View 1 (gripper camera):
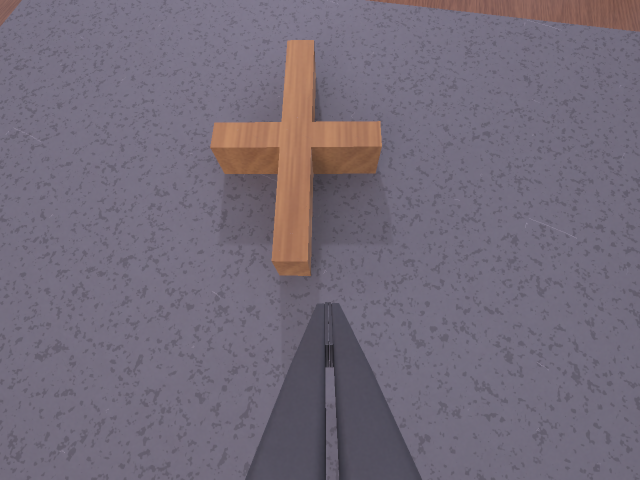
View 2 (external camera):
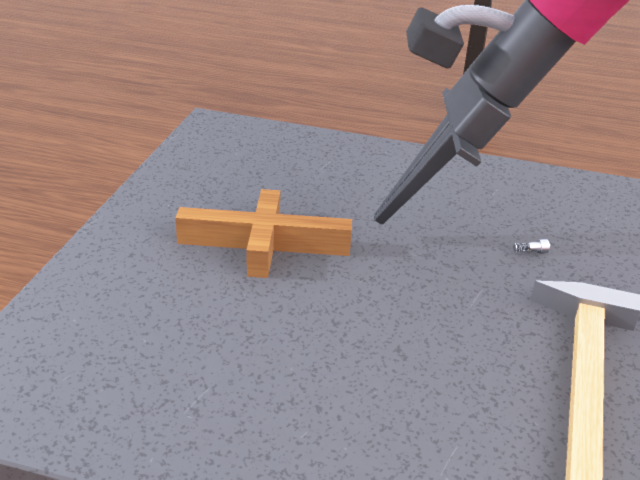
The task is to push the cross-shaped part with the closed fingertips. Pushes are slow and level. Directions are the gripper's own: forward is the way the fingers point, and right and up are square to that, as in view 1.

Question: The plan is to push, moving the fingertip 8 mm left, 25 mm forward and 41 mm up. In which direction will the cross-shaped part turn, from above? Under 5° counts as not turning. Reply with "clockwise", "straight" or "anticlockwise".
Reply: straight

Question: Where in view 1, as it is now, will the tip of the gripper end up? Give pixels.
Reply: (311, 221)

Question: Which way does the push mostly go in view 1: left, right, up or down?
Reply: up
